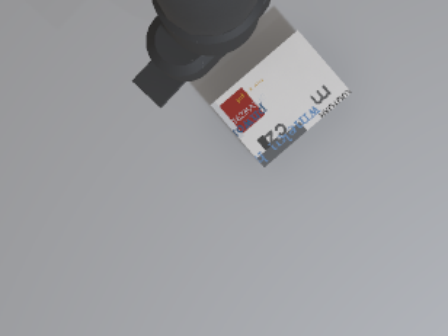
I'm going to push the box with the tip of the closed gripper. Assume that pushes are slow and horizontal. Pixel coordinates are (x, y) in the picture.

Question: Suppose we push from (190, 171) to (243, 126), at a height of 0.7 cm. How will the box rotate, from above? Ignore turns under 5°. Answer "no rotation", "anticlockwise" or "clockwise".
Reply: no rotation
